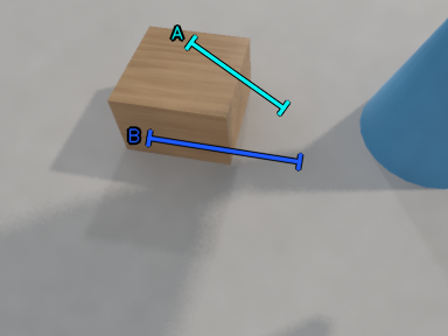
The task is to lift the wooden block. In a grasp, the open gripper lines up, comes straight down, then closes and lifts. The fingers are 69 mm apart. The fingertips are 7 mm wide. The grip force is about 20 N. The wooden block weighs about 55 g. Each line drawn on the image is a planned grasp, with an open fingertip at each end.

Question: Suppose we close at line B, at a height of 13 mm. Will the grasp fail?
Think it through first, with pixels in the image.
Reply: Open fingertips: (149, 138) and (299, 161)
Way in: a finger hits the wooden block at (138, 105).
Answer: Yes
